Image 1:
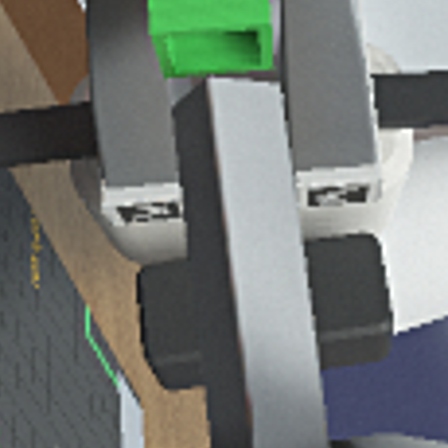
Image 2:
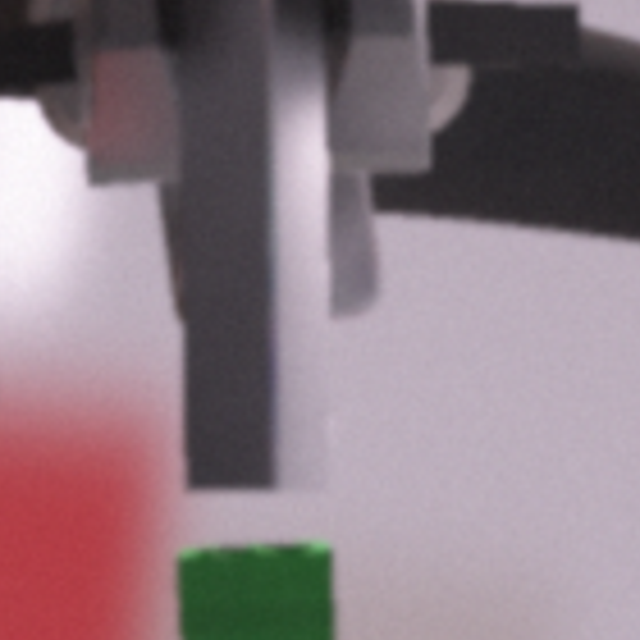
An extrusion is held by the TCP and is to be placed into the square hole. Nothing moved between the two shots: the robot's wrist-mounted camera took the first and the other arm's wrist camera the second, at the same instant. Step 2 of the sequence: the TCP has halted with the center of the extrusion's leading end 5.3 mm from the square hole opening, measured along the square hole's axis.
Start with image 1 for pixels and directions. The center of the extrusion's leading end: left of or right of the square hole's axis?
Right
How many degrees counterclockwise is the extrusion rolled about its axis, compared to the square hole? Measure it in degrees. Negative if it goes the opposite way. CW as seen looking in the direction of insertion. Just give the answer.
-31.8
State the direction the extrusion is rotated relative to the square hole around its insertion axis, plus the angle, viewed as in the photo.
clockwise, 31.8°
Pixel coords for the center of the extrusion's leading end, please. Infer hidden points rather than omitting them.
(225, 96)
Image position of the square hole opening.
(215, 51)
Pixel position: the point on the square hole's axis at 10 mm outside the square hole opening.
(221, 129)
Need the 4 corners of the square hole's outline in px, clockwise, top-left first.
(165, 38), (258, 28), (261, 65), (174, 73)
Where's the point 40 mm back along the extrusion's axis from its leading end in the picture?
(267, 432)
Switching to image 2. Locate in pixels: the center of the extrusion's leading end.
(258, 491)
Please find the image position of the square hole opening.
(254, 548)
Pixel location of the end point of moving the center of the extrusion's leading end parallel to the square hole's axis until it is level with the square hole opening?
(261, 549)
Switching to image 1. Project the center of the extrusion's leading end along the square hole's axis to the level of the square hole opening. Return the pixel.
(221, 56)
